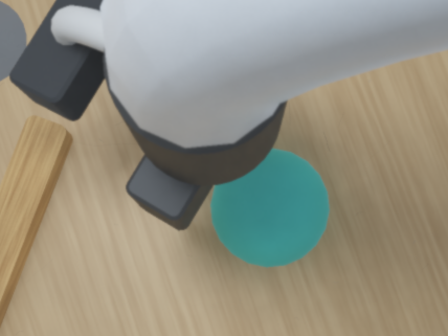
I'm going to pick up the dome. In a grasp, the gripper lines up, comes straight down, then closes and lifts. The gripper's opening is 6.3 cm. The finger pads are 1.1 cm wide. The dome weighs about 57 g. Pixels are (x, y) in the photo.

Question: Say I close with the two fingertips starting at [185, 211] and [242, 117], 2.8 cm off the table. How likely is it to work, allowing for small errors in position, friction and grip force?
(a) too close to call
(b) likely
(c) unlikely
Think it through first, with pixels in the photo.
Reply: Way in: clear.
Between the pads: nothing. They close 1.2 cm to the side of it.
Answer: c
